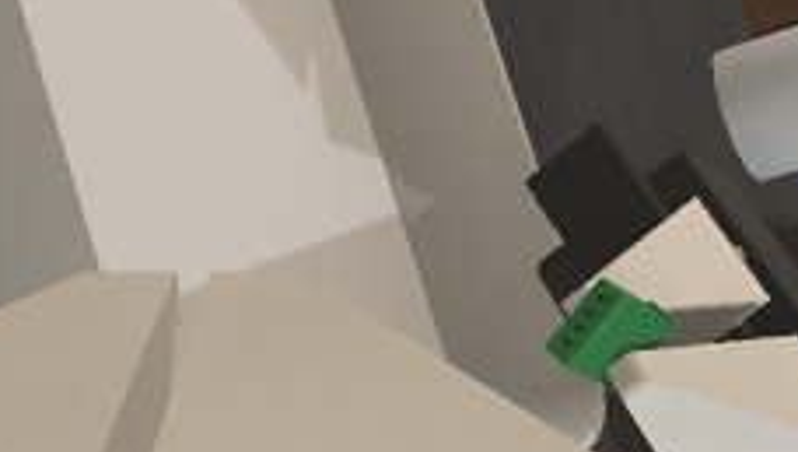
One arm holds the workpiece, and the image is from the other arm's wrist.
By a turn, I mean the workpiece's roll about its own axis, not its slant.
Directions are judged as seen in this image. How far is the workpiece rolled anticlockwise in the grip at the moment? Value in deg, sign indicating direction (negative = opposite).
15
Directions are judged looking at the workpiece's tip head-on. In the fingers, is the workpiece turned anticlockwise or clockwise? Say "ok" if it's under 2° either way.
Anticlockwise
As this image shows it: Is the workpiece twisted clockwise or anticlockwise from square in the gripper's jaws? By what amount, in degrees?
Anticlockwise, 15°
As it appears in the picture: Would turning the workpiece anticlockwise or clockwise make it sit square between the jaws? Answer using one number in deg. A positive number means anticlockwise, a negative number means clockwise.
-15
